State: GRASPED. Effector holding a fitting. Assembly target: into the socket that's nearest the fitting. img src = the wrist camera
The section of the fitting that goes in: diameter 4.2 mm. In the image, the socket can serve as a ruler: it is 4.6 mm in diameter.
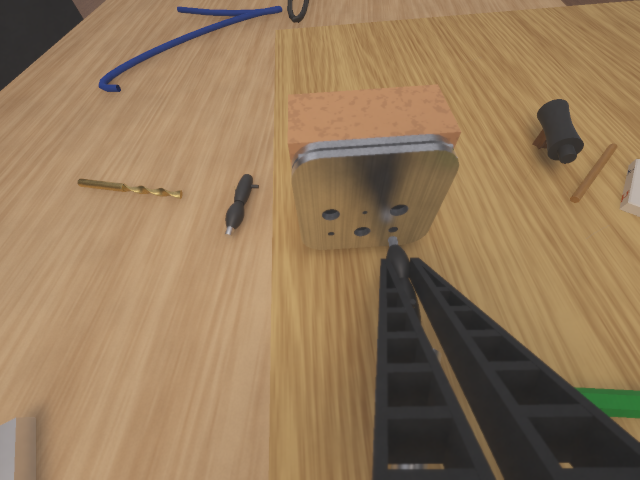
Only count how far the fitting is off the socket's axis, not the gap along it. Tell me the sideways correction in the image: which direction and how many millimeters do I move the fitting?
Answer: Right, 1.2 mm
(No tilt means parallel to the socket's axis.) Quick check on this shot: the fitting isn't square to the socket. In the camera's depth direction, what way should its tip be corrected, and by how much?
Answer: Toward the camera, 8°
